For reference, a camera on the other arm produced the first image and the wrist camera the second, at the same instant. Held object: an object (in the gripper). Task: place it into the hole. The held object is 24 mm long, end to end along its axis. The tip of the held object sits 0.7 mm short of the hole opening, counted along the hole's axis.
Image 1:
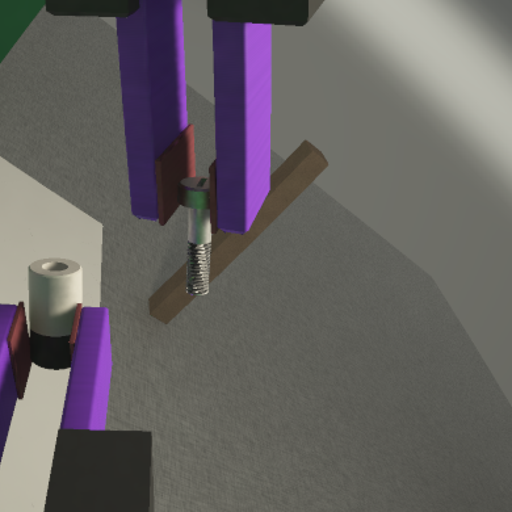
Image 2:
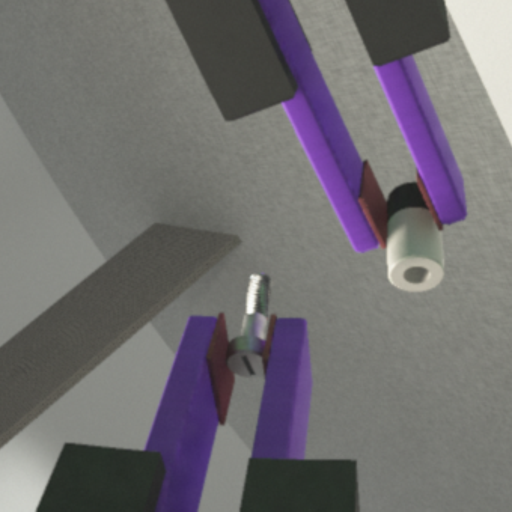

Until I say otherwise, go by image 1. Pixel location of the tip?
(197, 291)
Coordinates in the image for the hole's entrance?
(55, 266)
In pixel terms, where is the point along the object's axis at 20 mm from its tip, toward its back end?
(201, 201)
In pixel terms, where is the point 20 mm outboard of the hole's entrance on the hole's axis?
(55, 182)
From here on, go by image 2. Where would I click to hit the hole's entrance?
(416, 275)
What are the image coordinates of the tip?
(261, 280)
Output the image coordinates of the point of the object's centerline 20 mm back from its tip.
(250, 350)
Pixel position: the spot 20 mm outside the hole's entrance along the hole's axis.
(420, 349)
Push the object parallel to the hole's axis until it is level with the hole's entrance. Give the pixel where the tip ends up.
(261, 277)
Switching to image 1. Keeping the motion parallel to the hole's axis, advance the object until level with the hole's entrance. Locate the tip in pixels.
(197, 294)
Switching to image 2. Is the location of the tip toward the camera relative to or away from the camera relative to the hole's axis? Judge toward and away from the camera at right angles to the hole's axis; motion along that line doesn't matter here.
away
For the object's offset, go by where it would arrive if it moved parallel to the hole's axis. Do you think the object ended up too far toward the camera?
No
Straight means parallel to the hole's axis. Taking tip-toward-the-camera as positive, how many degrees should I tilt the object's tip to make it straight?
4 degrees
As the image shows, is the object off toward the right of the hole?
No
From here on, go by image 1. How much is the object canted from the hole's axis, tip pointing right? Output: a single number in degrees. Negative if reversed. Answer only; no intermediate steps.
2
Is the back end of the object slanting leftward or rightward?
It slants leftward.
